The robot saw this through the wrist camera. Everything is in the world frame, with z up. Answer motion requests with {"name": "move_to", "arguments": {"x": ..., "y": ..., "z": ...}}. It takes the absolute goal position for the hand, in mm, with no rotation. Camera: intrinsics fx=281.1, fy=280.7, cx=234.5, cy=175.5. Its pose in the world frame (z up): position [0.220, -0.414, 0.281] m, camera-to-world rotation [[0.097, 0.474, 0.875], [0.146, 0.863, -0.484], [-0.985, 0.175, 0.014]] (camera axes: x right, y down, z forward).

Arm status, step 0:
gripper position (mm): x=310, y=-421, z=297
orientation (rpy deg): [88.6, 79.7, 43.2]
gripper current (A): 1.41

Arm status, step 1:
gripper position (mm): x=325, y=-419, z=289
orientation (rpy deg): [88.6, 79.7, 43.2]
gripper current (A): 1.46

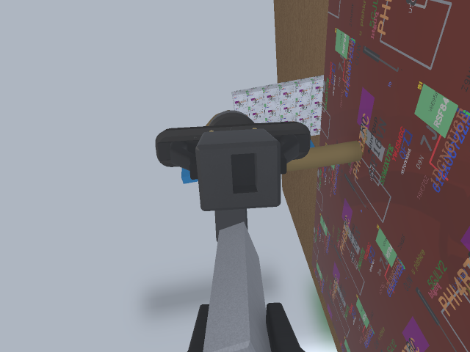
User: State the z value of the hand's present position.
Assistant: 289
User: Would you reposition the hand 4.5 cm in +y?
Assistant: {"name": "move_to", "arguments": {"x": 325, "y": -374, "z": 289}}
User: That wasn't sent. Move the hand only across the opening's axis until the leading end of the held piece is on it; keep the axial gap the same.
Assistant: {"name": "move_to", "arguments": {"x": 305, "y": -439, "z": 280}}
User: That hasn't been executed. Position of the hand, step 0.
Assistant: x=310, y=-421, z=297
